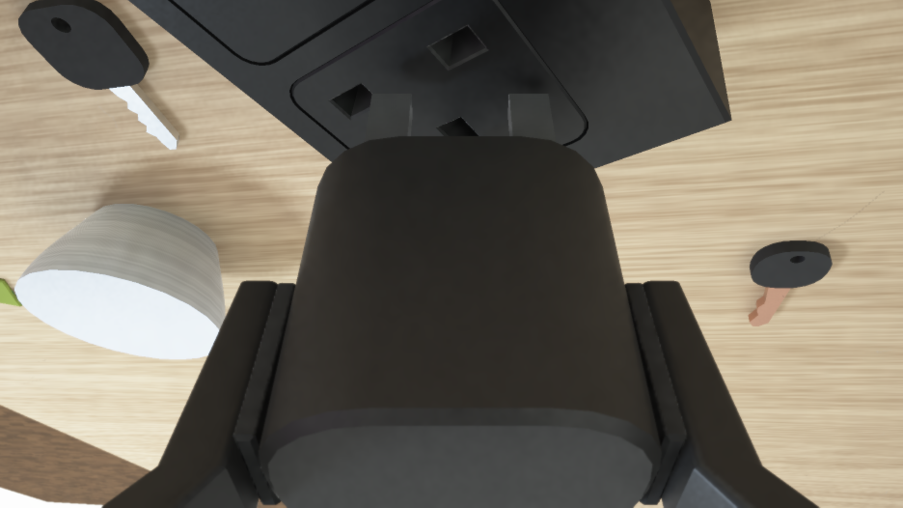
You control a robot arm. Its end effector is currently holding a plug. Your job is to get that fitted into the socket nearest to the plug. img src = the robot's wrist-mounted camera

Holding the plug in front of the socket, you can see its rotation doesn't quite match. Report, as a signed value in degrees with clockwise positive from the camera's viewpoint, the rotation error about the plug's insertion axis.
+36 degrees
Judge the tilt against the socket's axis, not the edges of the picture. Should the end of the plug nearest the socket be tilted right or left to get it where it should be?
right
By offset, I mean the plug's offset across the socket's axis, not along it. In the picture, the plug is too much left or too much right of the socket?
Too much right
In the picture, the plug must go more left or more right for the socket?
More left
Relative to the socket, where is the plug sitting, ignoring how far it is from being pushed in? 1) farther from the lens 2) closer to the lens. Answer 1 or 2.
1
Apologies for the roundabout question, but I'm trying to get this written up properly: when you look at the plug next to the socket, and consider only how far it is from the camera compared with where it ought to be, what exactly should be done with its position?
Move it closer to the camera
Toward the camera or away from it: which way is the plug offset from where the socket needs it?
Away
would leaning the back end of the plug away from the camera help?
yes
